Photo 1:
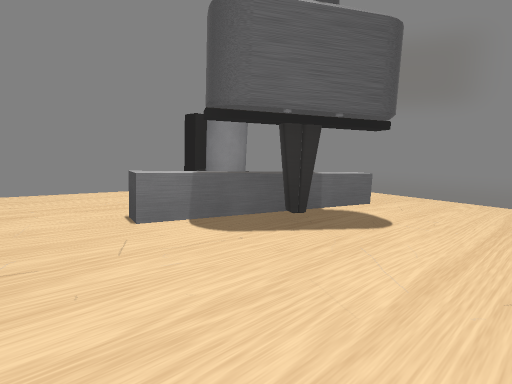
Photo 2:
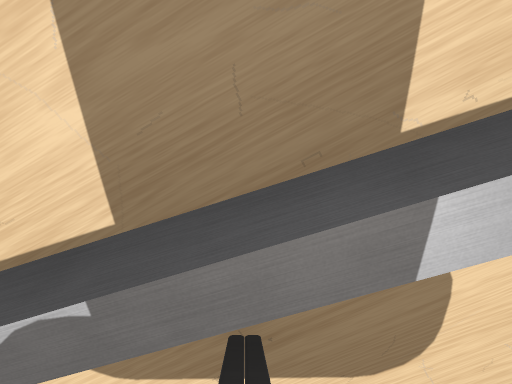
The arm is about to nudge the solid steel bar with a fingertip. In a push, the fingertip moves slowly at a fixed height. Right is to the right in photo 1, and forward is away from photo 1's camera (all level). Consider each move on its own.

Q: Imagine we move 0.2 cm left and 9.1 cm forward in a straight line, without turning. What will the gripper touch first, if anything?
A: The solid steel bar

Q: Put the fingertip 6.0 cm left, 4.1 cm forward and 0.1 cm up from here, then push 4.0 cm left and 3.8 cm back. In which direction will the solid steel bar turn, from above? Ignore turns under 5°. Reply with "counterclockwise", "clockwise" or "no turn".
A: no turn

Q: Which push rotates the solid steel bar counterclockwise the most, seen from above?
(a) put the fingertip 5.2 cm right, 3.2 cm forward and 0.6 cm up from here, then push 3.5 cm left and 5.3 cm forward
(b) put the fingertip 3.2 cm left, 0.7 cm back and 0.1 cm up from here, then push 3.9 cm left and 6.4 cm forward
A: (a)

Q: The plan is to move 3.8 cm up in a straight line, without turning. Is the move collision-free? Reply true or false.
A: true

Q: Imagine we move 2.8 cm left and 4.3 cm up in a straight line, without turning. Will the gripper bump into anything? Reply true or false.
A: false

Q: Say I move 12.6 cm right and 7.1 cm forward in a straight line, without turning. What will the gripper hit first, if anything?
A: Nothing
